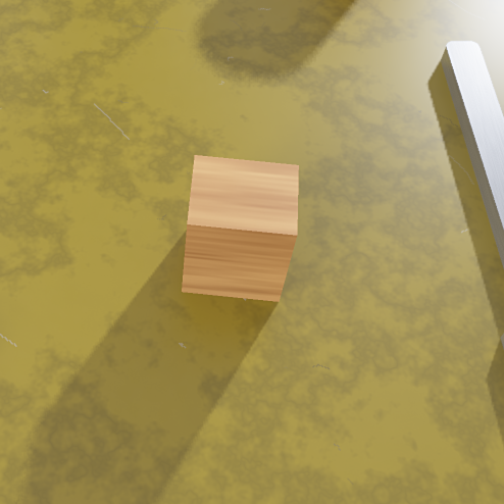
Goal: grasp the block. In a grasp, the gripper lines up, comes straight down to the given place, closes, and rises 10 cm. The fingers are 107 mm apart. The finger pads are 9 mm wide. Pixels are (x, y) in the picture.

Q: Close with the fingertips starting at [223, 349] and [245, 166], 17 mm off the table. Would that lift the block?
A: Yes
